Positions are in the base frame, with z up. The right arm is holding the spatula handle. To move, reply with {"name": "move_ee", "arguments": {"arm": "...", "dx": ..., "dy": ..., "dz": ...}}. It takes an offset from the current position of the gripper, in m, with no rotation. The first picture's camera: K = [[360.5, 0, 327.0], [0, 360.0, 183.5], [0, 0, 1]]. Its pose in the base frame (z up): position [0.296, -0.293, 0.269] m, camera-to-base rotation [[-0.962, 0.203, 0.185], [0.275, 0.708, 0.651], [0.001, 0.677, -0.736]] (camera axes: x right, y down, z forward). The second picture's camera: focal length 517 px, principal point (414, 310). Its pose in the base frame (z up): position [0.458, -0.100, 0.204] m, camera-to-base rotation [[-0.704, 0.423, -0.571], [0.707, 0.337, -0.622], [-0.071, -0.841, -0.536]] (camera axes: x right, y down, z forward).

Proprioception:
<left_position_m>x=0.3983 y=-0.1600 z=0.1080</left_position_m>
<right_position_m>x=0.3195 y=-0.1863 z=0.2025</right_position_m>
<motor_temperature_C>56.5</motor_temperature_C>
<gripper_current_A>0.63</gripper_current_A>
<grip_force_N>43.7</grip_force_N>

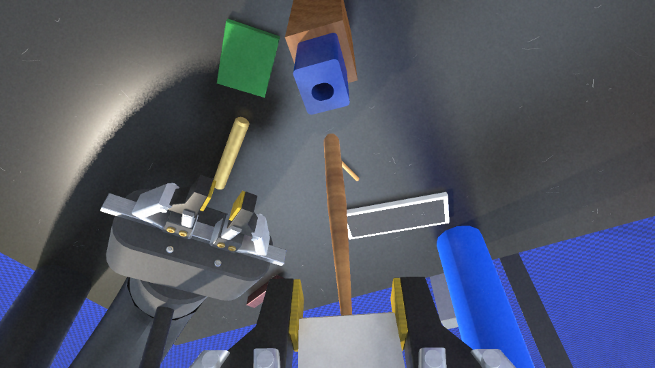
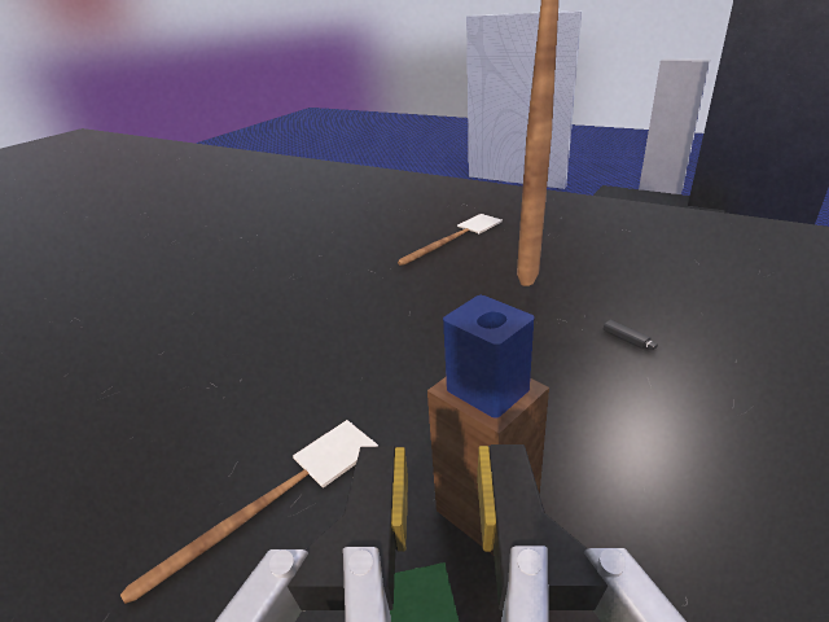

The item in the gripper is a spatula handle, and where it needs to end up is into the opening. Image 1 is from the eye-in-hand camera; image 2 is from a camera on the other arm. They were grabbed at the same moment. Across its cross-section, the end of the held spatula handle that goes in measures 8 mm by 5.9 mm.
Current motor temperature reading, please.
56.5 C

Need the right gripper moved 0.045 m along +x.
{"name": "move_ee", "arguments": {"arm": "right", "dx": 0.0450, "dy": 0.0000, "dz": 0.0000}}

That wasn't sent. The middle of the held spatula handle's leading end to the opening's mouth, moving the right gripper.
{"name": "move_ee", "arguments": {"arm": "right", "dx": 0.0004, "dy": -0.0147, "dz": -0.0214}}
